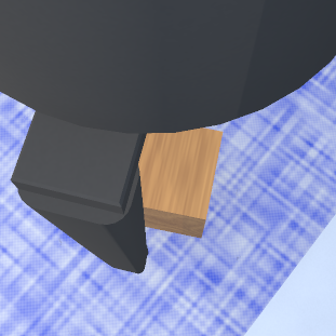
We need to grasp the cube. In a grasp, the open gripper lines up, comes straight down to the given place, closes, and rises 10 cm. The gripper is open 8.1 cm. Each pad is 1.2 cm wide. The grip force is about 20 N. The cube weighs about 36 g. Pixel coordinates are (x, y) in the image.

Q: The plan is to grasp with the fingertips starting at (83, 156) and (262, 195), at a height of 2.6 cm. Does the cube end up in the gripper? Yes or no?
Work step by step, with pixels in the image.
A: Way in: clear.
The fingers overlap it by 1.3 cm from their tips.
Width at the pads: 3.8 cm
Once gripped, the pads press on it head-on.
Weight: about 36 g
Center of mass: (168, 178), 0.0 cm horizontally from the middle of where it's gripped
The pads can hold that.
Answer: Yes
